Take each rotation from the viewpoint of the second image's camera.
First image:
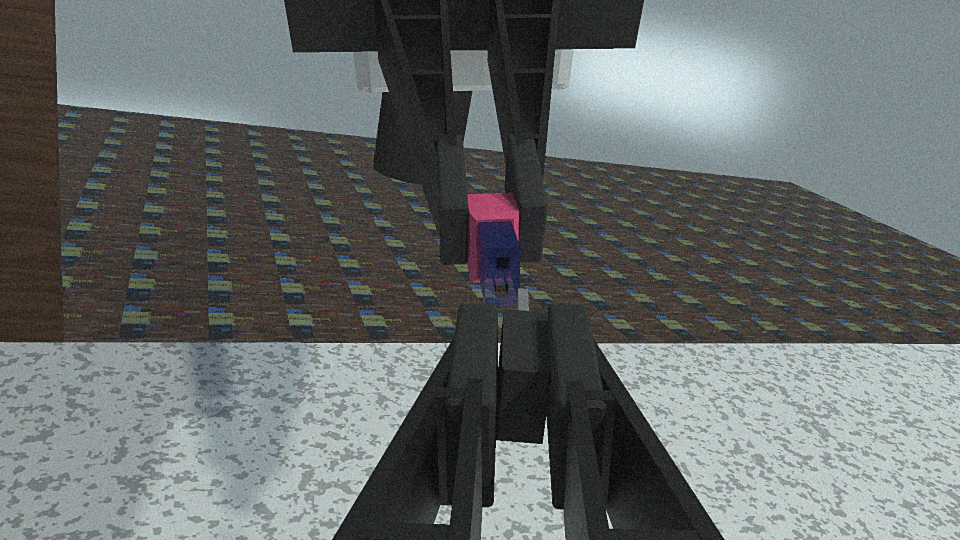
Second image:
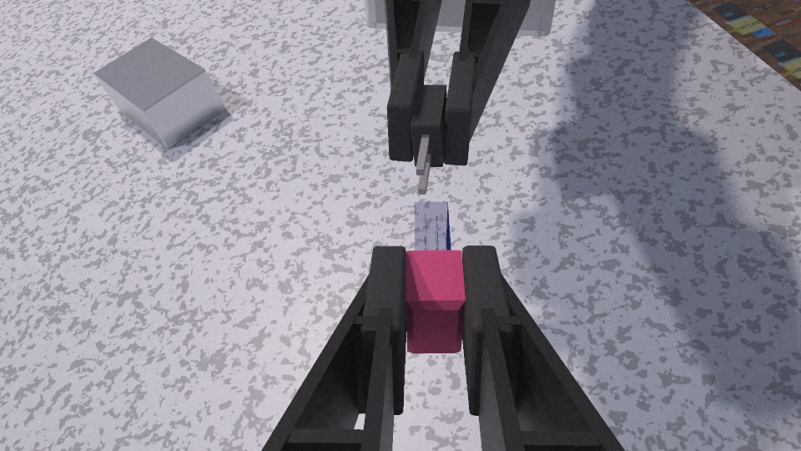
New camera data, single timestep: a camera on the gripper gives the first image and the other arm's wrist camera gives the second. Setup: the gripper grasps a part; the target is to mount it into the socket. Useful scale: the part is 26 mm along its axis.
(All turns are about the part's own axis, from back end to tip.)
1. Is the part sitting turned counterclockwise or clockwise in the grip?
counterclockwise
